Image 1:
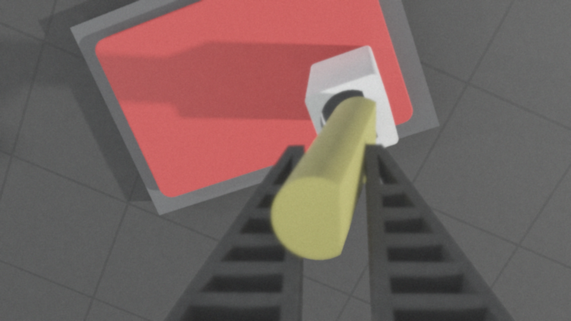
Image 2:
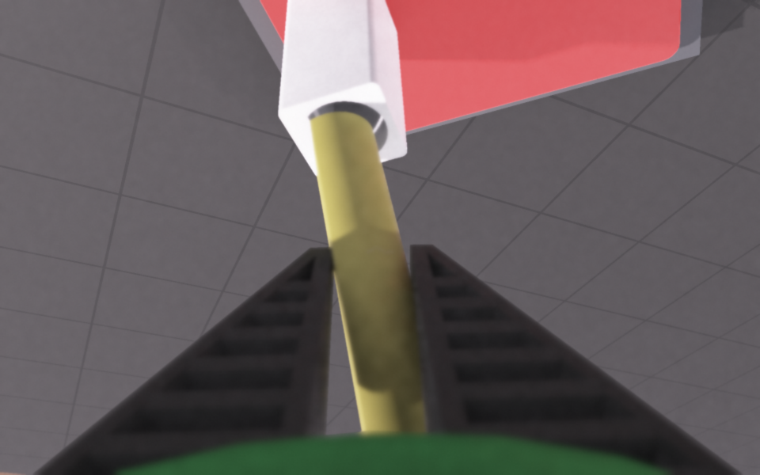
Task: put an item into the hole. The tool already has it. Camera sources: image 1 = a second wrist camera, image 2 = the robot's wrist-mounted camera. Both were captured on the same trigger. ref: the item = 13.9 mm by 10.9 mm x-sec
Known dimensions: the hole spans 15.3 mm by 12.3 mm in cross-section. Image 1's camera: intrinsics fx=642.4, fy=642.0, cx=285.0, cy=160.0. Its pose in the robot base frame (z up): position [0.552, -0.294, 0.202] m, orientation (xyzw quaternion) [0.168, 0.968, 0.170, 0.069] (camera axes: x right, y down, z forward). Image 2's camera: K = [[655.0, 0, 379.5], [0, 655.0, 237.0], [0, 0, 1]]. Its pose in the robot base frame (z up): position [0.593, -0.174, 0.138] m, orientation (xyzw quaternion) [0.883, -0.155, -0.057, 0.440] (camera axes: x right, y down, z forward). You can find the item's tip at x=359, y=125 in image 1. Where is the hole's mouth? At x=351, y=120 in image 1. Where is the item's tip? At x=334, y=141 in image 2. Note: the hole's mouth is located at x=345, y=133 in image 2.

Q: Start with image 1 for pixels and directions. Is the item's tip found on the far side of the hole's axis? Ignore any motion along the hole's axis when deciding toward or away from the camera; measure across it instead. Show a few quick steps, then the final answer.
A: Image 1: leading end at x=359, y=125, hole at x=351, y=120
Image 2: leading end at x=334, y=141, hole at x=345, y=133
Let g be the gap along the axis, d the offset away from image 1's camera, and s the offset to the right in image 1
s ≈ 1.7 mm
In image 1 it looks 1.3 mm out along the axis: 0.29 g + 0.96 d - 0.02 s = 1.3
In image 2 it looks 1.3 mm out along the axis: 0.69 g - 0.72 d + 0.09 s = 1.3
Solving: g = 2.4 mm, d = 0.7 mm
Answer: Yes

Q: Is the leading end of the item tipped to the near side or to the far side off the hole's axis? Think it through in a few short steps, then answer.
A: Leading end at x=359, y=125
50 mm back along its center line: x=322, y=202
If it were straight, that would be at x=368, y=216
The difference has a component of 16.0 px to the near side
At about 5.51 px/mm, that's 16.0 / 5.51 = 2.9 mm
Its tail end leans asin(2.9 / 50) = 3° that way, so its leading end points to the far side
Answer: Far side

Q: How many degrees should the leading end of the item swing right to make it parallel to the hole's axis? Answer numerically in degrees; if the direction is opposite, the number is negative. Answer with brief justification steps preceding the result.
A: Leading end at x=359, y=125
50 mm back along its center line: x=322, y=202
If it were straight, that would be at x=368, y=216
The difference has a component of 44.9 px left
At about 6.08 px/mm, that's 44.9 / 6.08 = 7.4 mm
Its tail end leans asin(7.4 / 50) = 9° that way, so its leading end points right
Answer: -9

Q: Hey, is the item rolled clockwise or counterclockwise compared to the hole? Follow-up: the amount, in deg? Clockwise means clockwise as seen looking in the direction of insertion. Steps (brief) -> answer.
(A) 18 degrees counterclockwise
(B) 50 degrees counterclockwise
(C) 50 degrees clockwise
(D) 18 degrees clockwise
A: Across its leading end, its midline runs from x=336, y=124 to x=382, y=125
Matched to the hole, that would run from x=338, y=131 to x=381, y=118
So it's rolled about 18° clockwise
Answer: D
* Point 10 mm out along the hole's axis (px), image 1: x=352, y=133
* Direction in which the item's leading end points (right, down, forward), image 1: [0.23, -0.31, 0.92]
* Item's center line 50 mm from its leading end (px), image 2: x=391, y=416
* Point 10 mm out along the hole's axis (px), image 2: x=345, y=175
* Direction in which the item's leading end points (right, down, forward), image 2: [-0.19, -0.81, 0.56]
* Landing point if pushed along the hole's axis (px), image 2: x=334, y=131
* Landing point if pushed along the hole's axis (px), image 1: x=359, y=122
